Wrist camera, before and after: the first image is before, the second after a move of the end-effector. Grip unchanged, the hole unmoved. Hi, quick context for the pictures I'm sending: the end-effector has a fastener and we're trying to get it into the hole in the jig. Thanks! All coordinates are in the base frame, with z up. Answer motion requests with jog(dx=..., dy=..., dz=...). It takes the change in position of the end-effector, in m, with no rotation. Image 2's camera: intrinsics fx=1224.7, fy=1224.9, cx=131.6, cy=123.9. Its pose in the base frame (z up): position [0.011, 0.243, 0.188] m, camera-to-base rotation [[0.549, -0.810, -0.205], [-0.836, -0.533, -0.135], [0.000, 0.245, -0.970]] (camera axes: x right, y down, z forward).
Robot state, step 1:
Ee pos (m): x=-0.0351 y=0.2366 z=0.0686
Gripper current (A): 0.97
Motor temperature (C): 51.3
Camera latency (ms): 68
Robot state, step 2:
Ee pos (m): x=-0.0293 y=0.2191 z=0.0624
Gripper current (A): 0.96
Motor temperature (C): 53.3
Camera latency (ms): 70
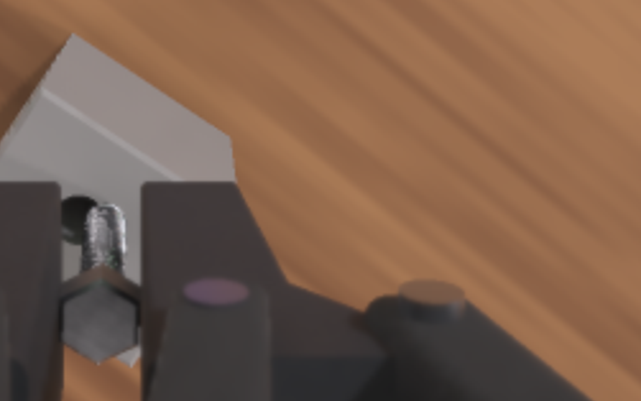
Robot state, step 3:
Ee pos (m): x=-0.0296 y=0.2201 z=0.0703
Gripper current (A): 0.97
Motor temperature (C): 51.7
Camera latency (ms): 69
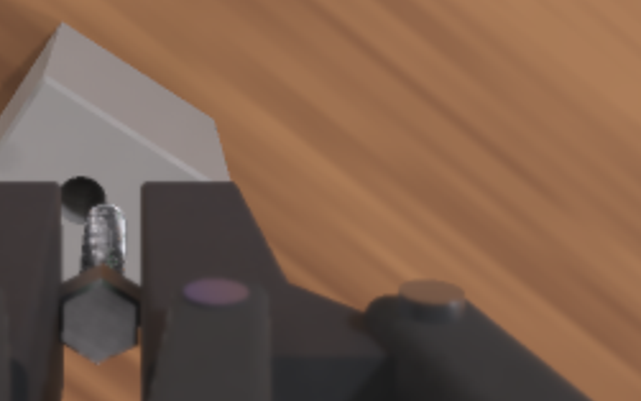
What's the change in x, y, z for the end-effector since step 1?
x=0.0055 y=-0.0165 z=0.0017
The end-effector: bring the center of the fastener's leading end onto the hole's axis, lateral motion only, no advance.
jog(dx=-0.0020, dy=0.0026, dz=0.0000)
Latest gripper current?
0.97 A
